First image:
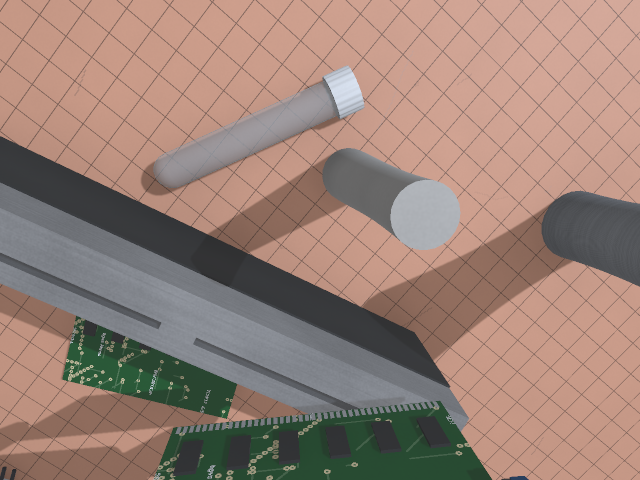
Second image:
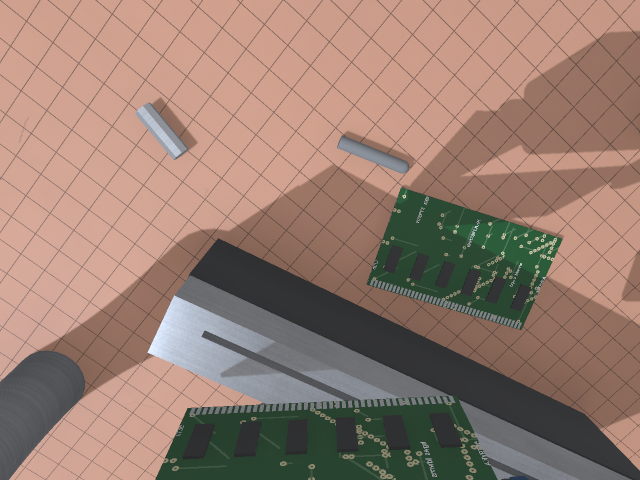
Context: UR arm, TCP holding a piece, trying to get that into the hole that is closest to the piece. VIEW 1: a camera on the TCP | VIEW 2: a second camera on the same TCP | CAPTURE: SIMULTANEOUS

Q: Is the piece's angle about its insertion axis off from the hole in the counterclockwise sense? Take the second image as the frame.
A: Yes.
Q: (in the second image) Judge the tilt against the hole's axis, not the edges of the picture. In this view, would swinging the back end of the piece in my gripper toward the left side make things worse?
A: Yes
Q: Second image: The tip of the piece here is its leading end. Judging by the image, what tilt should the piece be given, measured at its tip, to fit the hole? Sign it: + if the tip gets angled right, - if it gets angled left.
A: -2°
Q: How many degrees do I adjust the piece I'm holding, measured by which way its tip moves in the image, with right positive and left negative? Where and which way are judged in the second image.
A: -2°
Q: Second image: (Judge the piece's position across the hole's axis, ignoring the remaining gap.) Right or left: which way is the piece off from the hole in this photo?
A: It's off to the right.
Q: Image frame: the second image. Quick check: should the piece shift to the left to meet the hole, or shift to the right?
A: It should shift to the left.
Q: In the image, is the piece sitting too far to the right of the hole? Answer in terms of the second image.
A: Yes
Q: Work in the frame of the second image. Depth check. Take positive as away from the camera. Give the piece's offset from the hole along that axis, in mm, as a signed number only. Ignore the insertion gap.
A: -1.2
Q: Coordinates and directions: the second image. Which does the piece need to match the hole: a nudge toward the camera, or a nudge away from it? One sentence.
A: It needs a nudge away from the camera.
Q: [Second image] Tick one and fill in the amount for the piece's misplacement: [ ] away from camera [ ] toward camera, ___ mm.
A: Toward camera, 1.2 mm
